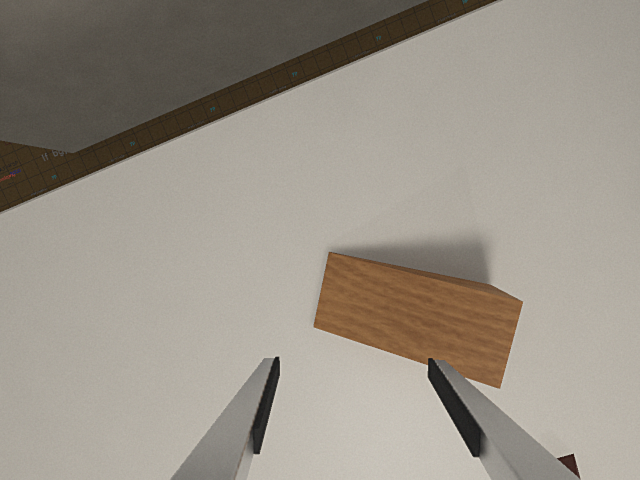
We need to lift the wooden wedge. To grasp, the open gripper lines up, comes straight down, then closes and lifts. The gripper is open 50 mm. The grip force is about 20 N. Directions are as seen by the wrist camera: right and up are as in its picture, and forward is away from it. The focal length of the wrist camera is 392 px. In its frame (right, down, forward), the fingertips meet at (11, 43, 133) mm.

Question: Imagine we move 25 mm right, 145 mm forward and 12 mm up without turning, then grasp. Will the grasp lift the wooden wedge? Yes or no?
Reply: No

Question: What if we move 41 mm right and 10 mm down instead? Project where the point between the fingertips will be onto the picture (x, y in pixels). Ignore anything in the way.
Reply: (474, 396)

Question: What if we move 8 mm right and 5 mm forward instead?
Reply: (374, 361)

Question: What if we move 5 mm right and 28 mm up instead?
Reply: (368, 282)

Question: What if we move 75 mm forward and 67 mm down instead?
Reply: (341, 447)
